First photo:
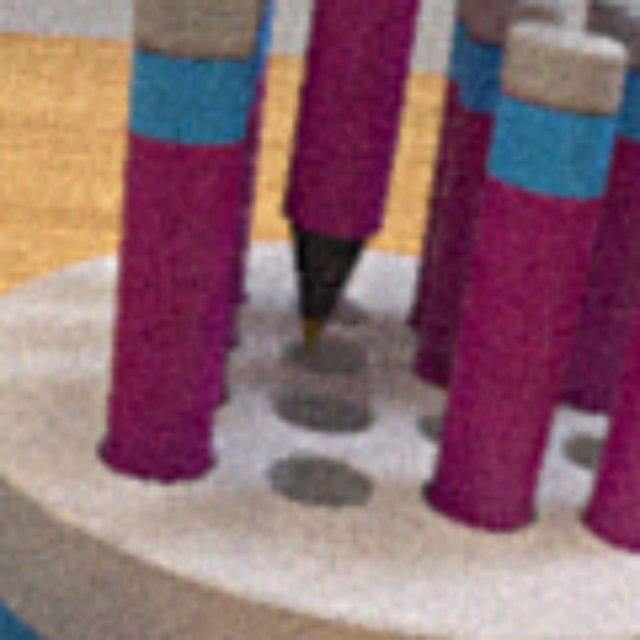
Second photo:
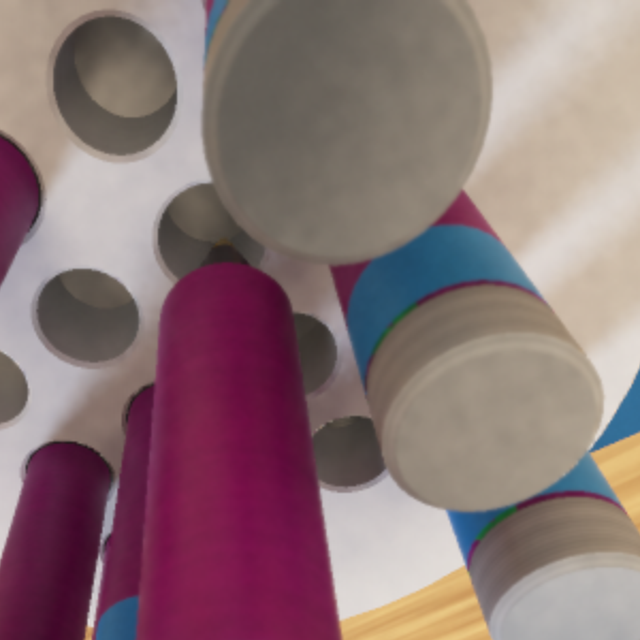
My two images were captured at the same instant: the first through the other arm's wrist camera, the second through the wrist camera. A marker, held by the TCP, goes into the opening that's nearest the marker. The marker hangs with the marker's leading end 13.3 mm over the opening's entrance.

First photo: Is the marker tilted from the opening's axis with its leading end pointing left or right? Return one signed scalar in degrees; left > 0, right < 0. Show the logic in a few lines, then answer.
Leading end at (309, 346)
50 mm back along its center line: (356, 70)
If it were straight, that would be at (344, 71)
The difference has a component of 11.7 px right
At about 6.02 px/mm, that's 11.7 / 6.02 = 1.9 mm
Its back end leans asin(1.9 / 50) = 2° that way, so its leading end points left
Answer: 2
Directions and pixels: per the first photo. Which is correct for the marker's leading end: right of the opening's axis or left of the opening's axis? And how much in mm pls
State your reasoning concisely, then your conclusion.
Leading end at (309, 346), opening at (322, 409)
Gap along the axis ≈ 13.3 mm
Pushed straight in, it lands at (299, 413)
Its miss has a component of 22.2 px left
Scale that way ≈ 5.44 px/mm
Offset = 22.2 / 5.44 = 4.1 mm
Answer: 4.1 mm left
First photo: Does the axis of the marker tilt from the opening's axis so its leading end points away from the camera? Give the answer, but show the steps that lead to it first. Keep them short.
If it were straight, the marker would be seen about 68° from end-on
It's seen about 73° from end-on
Its back end leans 73 - 68 = 5° away from the camera, so its leading end points towards the camera
Answer: No
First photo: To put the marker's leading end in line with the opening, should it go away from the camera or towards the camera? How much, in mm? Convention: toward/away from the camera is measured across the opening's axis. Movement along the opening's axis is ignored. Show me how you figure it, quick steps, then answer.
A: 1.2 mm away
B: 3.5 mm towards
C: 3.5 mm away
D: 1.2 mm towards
The first photo: leading end at (309, 346), opening at (322, 409)
The second photo: leading end at (223, 243), opening at (212, 241)
Let g be the gap along the axis, d the offset away from the first photo's camera, and s the offset to the right in the first photo
s ≈ -4.1 mm
In the first photo it looks 10.7 mm out along the axis: 0.91 g + 0.41 d = 10.7
In the second photo it looks 0.2 mm out along the axis: 0.37 g + 0.8 d + 0.47 s = 0.2
Solving: g = 13.3 mm, d = -3.5 mm
Answer: C
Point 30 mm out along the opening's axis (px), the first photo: (345, 256)
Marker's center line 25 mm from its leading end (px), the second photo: (227, 333)
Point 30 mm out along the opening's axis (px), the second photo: (212, 323)
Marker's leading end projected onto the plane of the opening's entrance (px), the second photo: (222, 212)
